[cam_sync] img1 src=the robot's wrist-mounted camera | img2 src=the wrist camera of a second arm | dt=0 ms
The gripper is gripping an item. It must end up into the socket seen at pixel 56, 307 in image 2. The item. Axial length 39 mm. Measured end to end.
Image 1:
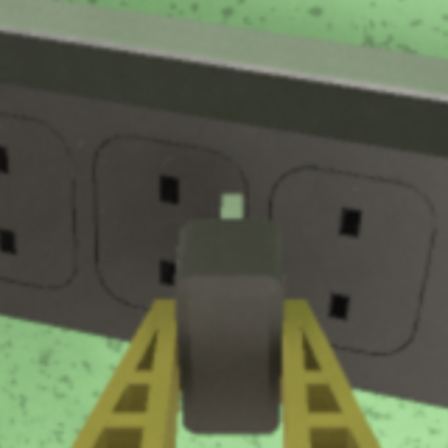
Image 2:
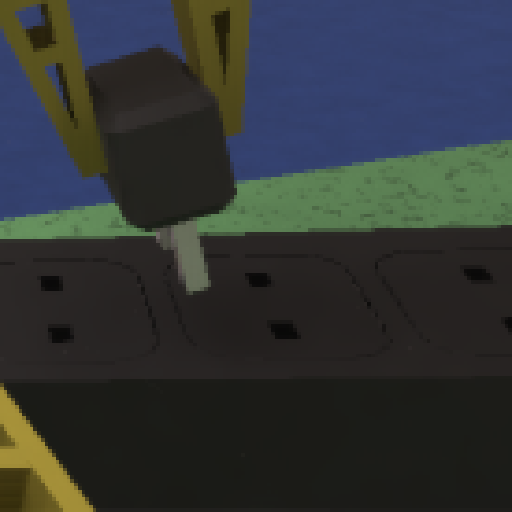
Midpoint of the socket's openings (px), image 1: (344, 265)
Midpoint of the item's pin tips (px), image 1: (233, 250)
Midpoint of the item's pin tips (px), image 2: (182, 264)
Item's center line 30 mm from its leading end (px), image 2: (149, 121)
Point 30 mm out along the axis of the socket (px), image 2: (61, 171)
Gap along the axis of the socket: 12.3 mm
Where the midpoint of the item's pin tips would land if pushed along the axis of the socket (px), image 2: (178, 320)
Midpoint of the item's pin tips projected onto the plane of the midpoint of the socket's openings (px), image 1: (247, 223)

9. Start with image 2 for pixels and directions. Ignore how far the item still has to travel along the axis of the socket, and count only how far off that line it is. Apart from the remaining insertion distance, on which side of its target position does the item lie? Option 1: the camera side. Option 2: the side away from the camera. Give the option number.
1

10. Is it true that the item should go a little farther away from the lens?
Yes

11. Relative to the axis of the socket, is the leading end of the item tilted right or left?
Right

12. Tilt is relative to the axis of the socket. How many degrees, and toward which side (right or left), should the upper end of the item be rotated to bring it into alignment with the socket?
15° to the right
